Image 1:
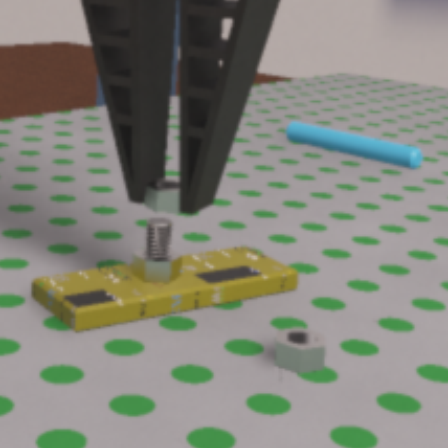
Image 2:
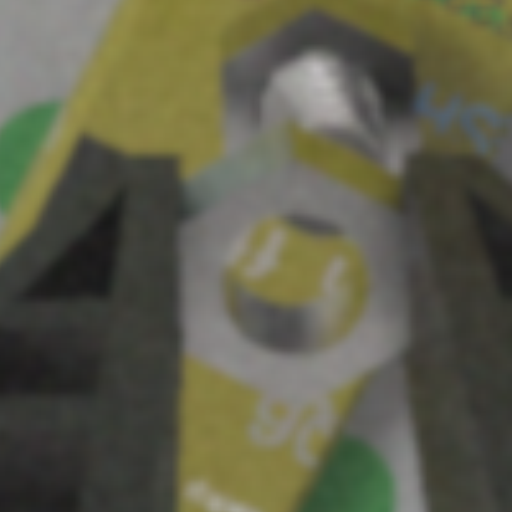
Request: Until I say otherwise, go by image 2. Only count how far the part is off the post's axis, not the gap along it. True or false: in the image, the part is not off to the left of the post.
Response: False
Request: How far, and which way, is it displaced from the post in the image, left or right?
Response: 2.4 mm left
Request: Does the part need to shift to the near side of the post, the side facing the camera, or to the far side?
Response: near
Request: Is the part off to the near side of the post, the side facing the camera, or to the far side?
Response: far
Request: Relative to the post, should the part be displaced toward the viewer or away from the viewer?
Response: Toward the viewer
